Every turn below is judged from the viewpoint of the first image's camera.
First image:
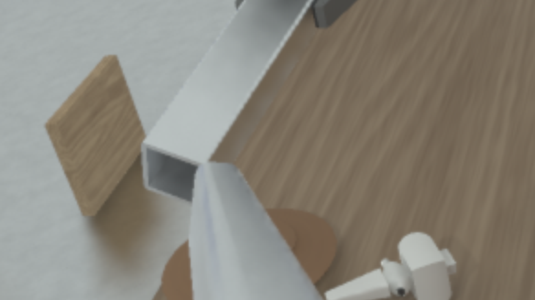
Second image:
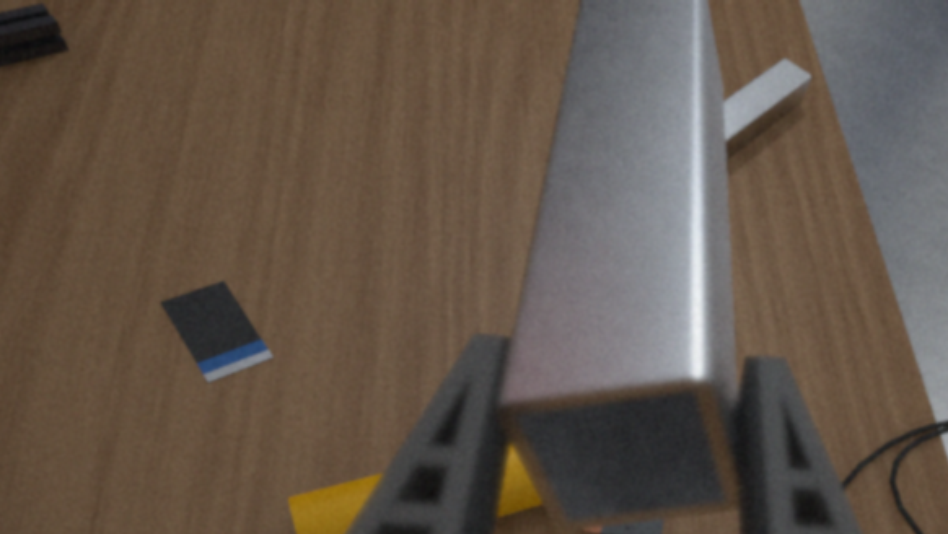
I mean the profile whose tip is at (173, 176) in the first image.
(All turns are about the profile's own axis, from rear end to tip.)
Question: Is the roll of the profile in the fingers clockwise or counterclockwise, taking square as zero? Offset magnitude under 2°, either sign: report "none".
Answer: clockwise
